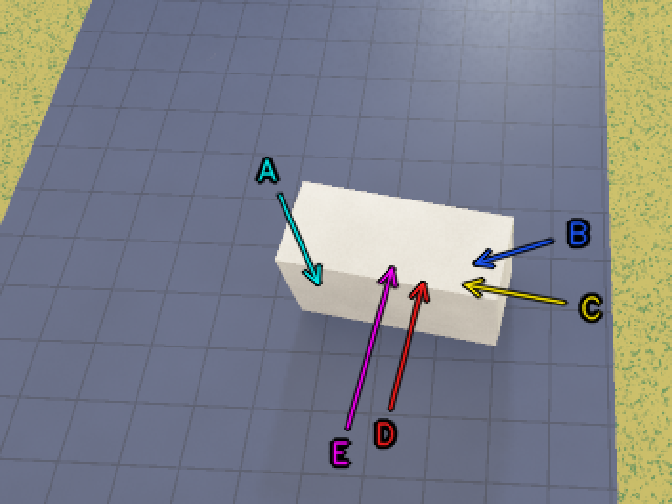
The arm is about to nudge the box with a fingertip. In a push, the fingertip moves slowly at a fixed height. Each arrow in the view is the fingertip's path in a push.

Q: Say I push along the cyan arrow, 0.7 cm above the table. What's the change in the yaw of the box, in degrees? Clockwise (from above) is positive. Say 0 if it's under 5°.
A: -18

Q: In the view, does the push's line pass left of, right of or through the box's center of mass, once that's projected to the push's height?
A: Left of it

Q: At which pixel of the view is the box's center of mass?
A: (402, 265)

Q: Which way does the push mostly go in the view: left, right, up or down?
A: down
